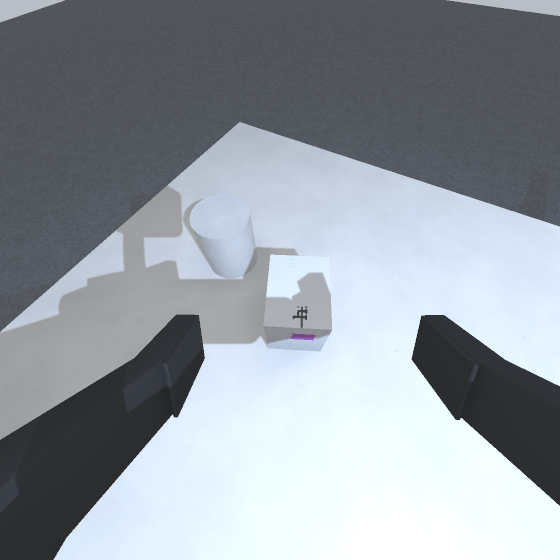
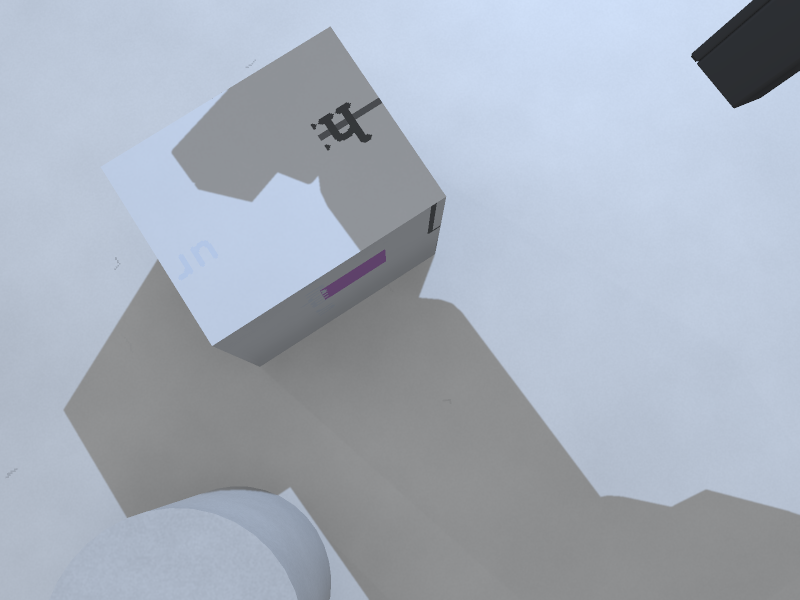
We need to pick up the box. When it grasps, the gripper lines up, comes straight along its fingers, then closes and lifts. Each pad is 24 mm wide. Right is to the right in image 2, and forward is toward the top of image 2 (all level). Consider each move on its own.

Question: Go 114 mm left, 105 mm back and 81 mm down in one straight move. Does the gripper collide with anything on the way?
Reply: Yes.

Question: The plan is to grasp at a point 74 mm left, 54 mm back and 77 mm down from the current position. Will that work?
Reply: Yes.

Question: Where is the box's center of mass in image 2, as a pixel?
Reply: (291, 216)

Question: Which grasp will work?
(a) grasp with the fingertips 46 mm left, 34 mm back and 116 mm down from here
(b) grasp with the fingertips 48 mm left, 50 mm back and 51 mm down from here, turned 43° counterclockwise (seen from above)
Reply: (a)

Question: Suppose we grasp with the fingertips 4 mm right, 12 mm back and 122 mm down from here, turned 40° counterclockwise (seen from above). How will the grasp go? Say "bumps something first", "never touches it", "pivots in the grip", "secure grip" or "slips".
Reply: bumps something first

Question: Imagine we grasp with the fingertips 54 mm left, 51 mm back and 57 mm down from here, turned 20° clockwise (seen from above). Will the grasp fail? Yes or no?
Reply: Yes

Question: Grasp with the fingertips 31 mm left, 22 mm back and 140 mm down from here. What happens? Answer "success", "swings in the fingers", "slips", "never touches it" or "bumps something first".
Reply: success

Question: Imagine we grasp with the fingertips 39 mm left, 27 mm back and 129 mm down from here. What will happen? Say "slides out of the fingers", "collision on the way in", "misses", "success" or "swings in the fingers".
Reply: success

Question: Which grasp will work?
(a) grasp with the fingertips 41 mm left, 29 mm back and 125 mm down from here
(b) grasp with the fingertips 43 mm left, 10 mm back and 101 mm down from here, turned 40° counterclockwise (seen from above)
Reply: (a)

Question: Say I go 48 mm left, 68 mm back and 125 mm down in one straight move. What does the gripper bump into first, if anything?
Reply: The box
